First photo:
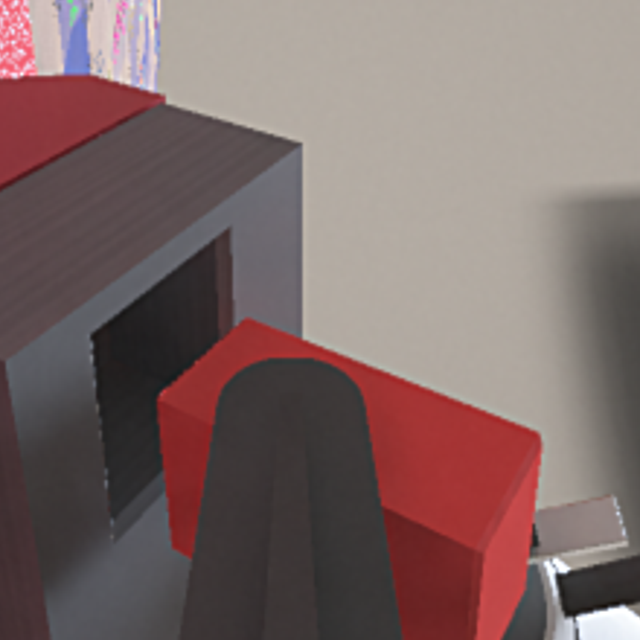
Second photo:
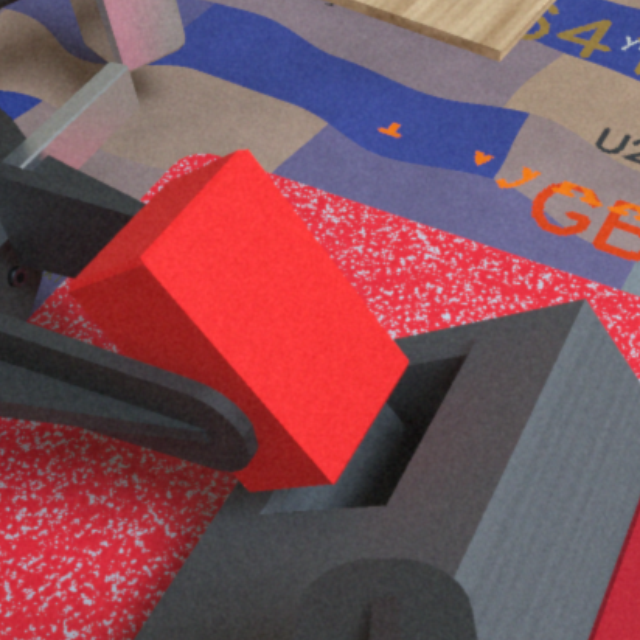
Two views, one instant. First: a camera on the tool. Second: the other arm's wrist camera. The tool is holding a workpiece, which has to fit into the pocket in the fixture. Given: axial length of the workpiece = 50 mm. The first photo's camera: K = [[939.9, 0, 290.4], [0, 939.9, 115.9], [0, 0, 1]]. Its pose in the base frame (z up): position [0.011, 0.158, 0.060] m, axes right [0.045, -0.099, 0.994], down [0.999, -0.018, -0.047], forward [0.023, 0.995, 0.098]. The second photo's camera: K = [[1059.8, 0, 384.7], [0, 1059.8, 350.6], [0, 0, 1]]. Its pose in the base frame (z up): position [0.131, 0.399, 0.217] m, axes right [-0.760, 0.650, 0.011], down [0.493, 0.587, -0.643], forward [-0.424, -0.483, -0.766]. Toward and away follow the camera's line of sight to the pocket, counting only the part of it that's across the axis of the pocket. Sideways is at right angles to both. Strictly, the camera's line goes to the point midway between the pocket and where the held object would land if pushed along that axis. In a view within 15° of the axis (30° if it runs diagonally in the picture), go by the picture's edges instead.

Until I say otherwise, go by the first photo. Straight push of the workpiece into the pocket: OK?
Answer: No. Shift the workpiece 4 mm toward the top of the picture and 5 mm toward the viewer. Then guide it straight in.
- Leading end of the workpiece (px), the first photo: [205, 428]
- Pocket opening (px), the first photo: [173, 381]
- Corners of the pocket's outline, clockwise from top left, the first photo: [100, 338], [224, 240], [230, 414], [120, 527]
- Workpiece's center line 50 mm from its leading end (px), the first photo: [504, 571]
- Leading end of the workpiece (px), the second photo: [332, 429]
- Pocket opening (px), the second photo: [368, 426]
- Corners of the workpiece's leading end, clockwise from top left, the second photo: [330, 383], [406, 368], [335, 484], [258, 491]
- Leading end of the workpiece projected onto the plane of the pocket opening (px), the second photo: [352, 452]
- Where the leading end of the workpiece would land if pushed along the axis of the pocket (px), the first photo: [174, 413]
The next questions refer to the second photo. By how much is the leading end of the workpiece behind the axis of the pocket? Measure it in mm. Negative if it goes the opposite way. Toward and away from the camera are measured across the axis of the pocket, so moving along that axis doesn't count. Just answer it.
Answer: -4
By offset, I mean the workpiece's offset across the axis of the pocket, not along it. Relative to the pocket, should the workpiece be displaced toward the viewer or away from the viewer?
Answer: Away from the viewer
